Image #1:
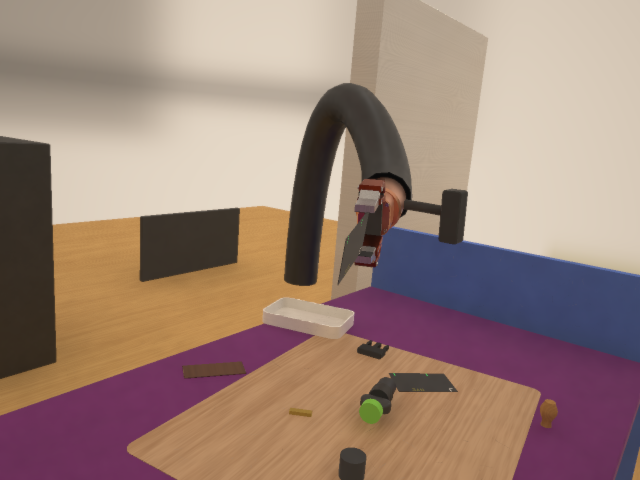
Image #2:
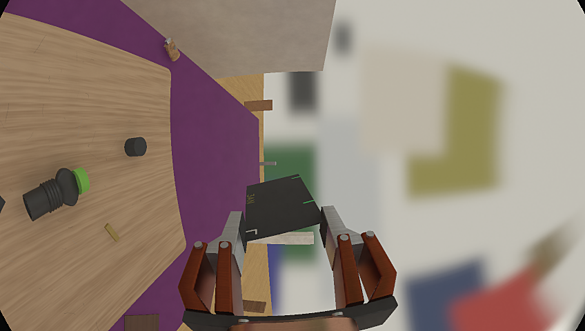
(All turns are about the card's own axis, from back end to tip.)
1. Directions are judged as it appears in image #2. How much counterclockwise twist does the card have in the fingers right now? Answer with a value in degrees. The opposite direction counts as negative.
9
